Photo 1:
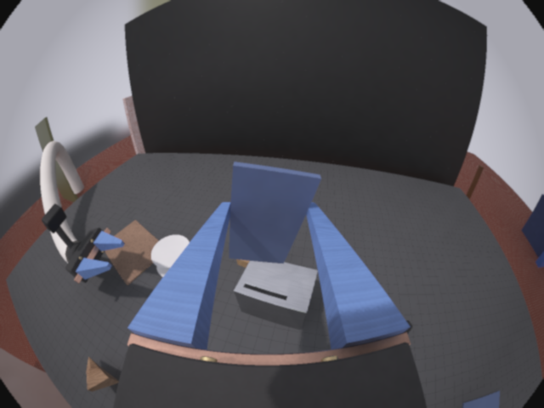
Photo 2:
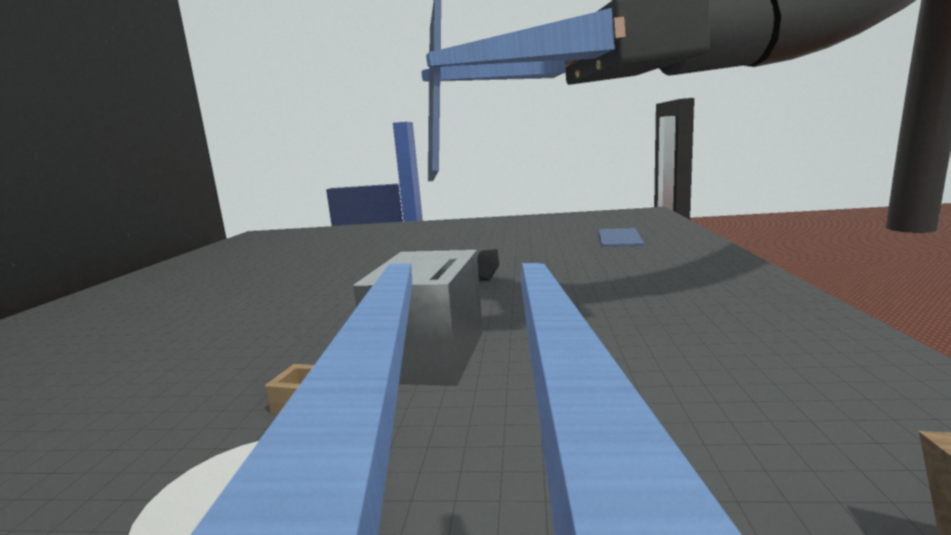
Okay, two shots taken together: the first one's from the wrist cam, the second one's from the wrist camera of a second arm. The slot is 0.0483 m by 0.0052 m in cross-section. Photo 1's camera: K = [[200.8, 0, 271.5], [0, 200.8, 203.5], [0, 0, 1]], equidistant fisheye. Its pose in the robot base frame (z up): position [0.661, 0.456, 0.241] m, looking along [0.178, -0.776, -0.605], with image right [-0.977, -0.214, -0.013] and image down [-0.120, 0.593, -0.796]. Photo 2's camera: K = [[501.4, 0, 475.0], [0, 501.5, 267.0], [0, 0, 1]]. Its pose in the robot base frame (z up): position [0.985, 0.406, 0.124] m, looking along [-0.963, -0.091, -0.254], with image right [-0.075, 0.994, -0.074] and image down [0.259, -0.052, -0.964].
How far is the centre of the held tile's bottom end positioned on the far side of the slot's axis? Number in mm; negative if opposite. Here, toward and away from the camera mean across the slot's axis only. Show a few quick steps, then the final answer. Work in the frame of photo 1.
Photo 1: tip at [256, 259], slot at [264, 291]
Photo 2: tip at [432, 176], slot at [443, 268]
Let g be the gap along the axis, d the offset away from photo 1's camera, and s the offset to the right in photo 1
s ≈ -4.6 mm
In photo 1 it looks 27.8 mm out along the axis: 0.47 g + 0.88 d + 0.02 s = 27.8
In photo 2 it looks 52.6 mm out along the axis: 0.97 g - 0.04 d + 0.25 s = 52.6
Solving: g = 55.5 mm, d = 2.1 mm
So: 2.1
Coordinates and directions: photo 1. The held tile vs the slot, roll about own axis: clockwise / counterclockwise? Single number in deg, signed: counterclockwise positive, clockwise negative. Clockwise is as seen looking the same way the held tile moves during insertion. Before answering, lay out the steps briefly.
Across its tip, its midline runs from [229, 256] to [283, 262]
Matched to the slot, that would run from [231, 248] to [282, 270]
So it's rolled about 20° counterclockwise
So: 20
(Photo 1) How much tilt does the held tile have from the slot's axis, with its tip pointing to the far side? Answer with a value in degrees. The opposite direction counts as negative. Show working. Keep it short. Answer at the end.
If it were straight, the held tile would be seen about 37° from end-on
It's seen about 30° from end-on
Its back end leans 37 - 30 = 7° to the near side, so its tip points to the far side
So: 7
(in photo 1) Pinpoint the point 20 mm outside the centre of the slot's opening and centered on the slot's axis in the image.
[264, 282]
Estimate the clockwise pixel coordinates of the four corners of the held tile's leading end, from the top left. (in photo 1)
[229, 254], [283, 260], [283, 263], [228, 258]
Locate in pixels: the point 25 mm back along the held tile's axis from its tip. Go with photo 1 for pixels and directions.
[260, 243]
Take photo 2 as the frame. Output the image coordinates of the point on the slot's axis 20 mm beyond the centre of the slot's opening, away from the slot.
[440, 236]
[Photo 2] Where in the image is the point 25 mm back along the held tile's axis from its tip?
[433, 132]
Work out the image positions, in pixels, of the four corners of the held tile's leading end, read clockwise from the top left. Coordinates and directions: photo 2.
[432, 170], [439, 171], [433, 181], [427, 181]
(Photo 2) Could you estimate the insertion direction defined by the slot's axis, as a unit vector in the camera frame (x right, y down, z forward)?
[0.07, 0.96, 0.25]
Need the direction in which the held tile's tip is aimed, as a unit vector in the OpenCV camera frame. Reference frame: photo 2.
[-0.02, 1.00, 0.05]
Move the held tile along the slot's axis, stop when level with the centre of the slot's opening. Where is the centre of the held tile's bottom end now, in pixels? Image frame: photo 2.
[441, 270]
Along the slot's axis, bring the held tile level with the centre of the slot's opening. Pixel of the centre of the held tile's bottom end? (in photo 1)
[260, 290]
